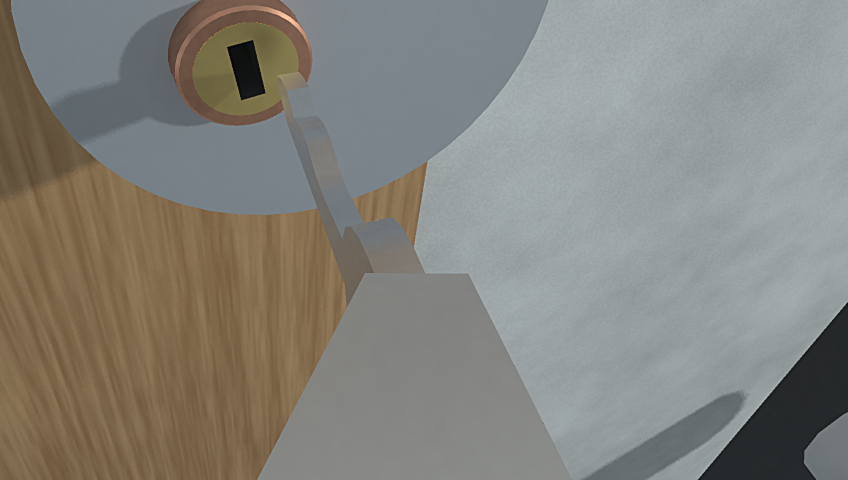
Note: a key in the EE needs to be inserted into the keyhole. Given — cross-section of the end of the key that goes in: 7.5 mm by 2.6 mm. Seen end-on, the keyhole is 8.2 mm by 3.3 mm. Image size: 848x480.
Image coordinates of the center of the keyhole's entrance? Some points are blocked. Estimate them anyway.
(246, 70)

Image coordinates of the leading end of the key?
(288, 81)

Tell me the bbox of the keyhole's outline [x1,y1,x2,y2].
[226, 39, 265, 100]

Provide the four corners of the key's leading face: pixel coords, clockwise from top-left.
(277, 75), (298, 71), (299, 87), (279, 90)

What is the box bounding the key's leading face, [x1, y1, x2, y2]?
[277, 71, 299, 90]

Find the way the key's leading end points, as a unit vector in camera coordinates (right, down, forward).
[-0.32, -0.69, 0.65]

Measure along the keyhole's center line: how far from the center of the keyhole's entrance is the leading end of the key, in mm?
4.5 mm

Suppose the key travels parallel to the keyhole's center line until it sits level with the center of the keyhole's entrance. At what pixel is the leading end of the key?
(278, 61)

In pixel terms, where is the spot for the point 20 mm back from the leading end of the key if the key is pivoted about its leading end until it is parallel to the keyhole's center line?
(344, 184)

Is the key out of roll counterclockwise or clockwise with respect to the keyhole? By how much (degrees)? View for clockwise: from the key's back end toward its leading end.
4° clockwise

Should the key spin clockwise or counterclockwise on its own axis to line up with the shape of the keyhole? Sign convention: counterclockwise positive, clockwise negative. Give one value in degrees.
4

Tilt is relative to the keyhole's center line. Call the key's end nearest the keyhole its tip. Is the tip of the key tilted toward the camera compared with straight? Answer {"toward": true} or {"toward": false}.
{"toward": false}

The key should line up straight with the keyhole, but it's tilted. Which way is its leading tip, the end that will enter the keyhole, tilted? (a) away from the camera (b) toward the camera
a

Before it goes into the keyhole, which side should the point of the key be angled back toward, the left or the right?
It should be angled back toward the left.
